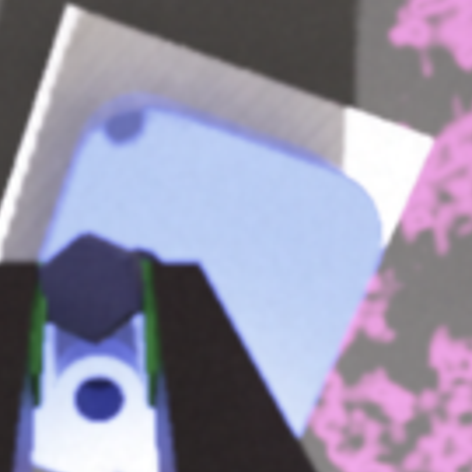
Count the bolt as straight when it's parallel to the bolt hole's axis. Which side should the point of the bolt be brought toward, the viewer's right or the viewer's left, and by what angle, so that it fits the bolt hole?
The viewer's left, 16°

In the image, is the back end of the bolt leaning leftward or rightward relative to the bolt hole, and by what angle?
Leftward, 16°

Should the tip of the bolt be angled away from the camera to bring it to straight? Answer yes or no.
no

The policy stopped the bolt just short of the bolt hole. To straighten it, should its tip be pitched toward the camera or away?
Its tip should be pitched toward the camera.

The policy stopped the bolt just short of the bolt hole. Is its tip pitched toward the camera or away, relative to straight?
Its tip is pitched away from the camera.

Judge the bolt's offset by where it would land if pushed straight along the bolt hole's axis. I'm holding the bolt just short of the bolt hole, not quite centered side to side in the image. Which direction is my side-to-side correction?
Leftward.

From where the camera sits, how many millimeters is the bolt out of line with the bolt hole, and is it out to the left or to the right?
6.4 mm, to the right

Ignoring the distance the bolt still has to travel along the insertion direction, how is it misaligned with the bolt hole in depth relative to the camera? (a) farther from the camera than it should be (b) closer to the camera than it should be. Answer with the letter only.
b

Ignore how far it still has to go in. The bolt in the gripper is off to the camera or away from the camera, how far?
To the camera, 20.0 mm.
